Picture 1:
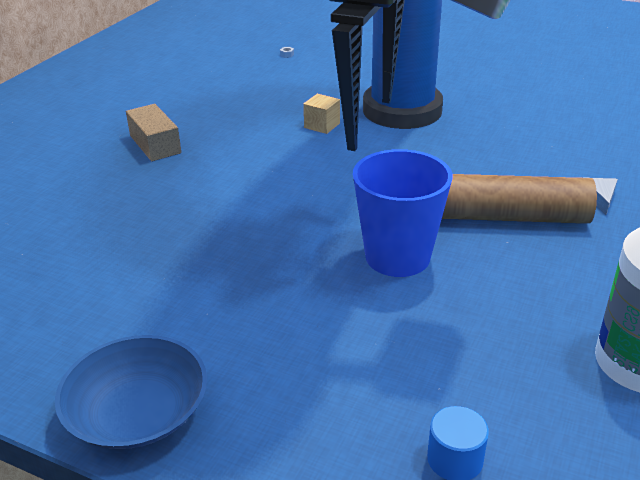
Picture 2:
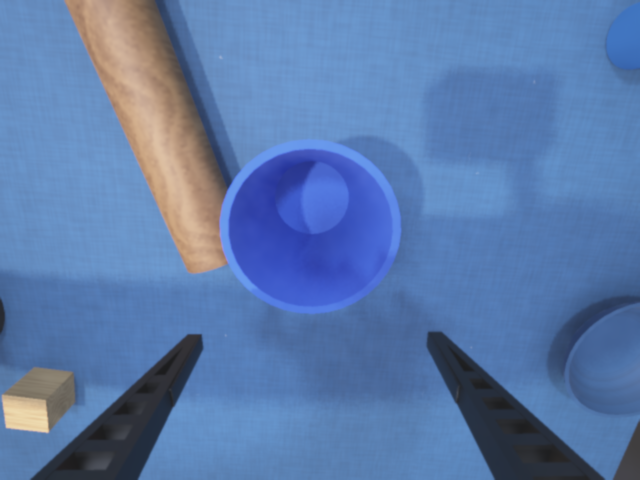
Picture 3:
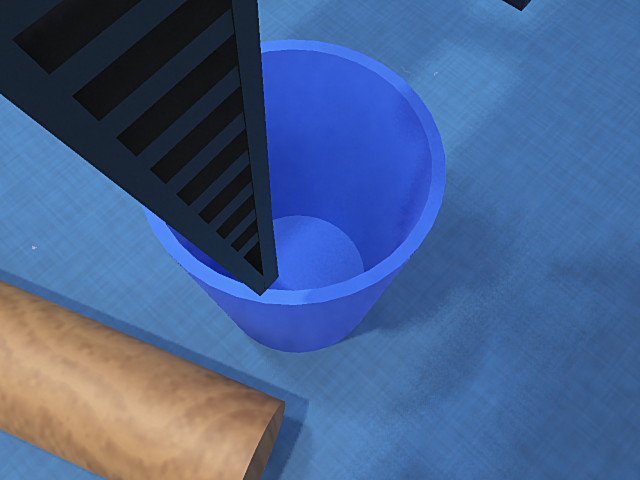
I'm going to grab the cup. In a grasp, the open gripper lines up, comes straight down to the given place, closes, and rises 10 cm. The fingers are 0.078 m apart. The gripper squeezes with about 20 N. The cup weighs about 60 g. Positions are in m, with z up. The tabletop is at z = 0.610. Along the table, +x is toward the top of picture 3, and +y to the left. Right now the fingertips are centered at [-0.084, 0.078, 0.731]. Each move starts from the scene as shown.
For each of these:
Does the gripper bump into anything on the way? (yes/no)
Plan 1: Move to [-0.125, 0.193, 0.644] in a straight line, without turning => yes
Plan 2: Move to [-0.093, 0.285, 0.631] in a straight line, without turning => yes
